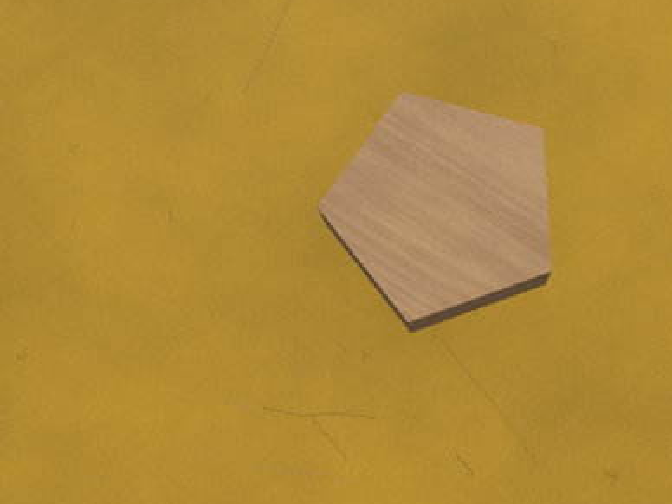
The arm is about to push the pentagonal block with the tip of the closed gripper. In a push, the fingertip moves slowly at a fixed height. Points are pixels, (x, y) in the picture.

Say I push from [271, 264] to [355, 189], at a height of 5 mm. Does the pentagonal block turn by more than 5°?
Yes.
